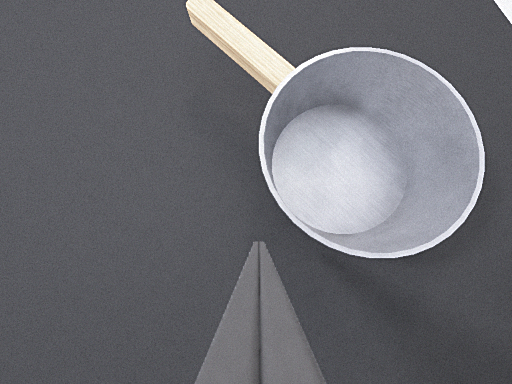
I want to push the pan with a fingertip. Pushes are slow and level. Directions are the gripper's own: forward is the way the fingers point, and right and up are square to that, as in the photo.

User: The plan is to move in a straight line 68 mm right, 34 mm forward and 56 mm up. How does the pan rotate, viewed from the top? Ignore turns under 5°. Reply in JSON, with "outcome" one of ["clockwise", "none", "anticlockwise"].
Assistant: {"outcome": "none"}

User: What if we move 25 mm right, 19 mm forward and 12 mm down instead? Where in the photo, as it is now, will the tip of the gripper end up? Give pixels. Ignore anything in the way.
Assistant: (288, 242)

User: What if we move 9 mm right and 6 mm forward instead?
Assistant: (271, 240)

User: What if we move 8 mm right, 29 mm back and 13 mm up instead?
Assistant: (273, 258)

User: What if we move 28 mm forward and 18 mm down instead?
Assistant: (259, 241)

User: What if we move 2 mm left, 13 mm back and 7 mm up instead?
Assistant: (256, 247)

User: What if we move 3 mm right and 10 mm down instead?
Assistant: (263, 255)
